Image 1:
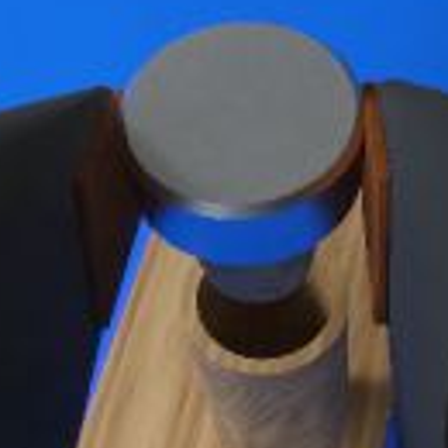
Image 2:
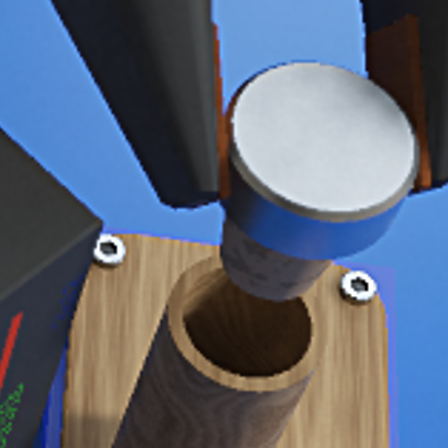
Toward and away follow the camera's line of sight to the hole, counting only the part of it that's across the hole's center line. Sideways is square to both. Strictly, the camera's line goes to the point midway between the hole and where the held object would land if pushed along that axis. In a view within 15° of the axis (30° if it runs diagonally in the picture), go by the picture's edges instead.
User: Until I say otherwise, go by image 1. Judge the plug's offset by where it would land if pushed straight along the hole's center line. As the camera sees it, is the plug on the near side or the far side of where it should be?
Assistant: the near side
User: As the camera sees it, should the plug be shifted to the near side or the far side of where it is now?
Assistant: the far side
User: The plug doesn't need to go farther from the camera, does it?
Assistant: Yes, it does.
